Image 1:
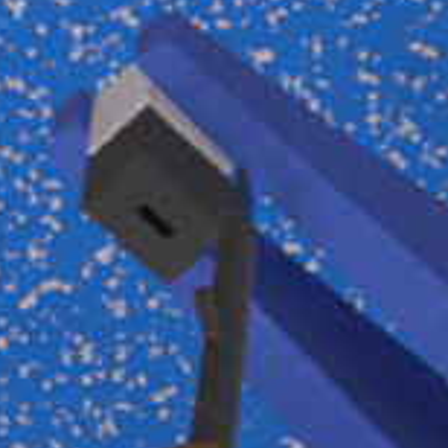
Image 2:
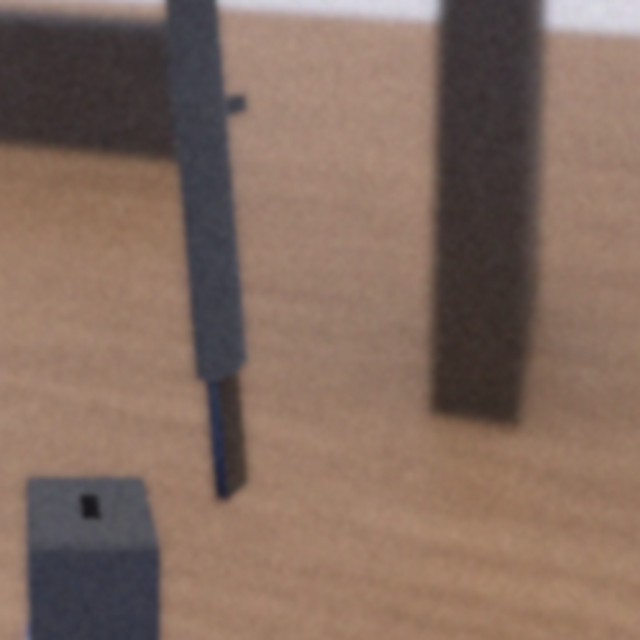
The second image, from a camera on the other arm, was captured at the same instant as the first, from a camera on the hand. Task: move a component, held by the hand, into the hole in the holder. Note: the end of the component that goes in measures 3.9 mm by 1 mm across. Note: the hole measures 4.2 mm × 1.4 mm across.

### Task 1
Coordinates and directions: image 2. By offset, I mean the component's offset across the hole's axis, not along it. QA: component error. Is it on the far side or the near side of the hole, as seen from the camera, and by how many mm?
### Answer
Near side, 1 mm
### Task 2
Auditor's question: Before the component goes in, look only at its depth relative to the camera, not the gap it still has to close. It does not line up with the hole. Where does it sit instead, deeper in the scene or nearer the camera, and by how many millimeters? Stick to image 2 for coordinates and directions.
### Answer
Nearer the camera, 1 mm
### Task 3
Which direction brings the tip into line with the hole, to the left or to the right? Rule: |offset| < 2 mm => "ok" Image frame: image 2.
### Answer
Left
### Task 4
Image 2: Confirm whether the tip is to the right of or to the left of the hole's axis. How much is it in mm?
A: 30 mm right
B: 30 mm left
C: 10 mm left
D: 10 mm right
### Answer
D
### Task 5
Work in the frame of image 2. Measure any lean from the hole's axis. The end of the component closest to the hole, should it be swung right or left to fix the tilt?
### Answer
It should be swung left.
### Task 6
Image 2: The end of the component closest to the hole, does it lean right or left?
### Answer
It leans right.
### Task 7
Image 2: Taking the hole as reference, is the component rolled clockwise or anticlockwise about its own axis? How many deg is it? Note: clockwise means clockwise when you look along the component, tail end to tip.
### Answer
Clockwise, 32°
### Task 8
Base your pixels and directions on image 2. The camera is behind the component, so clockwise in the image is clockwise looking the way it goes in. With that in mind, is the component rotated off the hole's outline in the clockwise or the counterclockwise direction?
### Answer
It's rotated off in the clockwise direction.
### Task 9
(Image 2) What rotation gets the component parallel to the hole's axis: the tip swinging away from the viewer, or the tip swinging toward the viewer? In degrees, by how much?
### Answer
Away, 2°
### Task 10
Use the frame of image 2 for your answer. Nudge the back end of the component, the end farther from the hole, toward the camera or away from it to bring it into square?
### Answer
Toward the camera
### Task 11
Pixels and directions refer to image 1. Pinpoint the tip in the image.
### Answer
(245, 183)
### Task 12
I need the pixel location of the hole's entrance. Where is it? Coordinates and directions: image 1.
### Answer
(155, 221)
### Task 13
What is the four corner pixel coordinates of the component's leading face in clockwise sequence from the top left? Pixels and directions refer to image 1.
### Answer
(234, 165), (245, 164), (255, 201), (244, 202)
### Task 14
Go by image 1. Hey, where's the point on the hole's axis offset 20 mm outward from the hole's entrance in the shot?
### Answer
(147, 353)
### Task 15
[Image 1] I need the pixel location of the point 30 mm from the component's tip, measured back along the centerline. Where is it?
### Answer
(217, 399)
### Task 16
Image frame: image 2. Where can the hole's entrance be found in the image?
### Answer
(90, 507)
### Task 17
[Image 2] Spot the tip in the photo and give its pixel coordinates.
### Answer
(232, 491)
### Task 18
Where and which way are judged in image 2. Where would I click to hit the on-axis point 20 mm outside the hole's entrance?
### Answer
(90, 227)
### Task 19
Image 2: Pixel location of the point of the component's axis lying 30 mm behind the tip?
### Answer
(196, 61)
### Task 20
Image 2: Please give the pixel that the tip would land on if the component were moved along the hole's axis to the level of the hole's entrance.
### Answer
(232, 520)
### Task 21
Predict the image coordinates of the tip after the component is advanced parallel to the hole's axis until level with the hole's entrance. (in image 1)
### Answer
(244, 172)
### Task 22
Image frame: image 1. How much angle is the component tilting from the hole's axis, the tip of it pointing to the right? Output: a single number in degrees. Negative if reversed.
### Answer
+5
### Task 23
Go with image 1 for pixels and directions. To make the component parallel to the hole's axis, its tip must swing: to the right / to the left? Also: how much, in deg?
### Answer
Left, 5°
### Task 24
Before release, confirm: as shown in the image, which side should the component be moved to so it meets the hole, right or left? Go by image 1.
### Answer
Left
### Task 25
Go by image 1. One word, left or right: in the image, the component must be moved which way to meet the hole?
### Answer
left
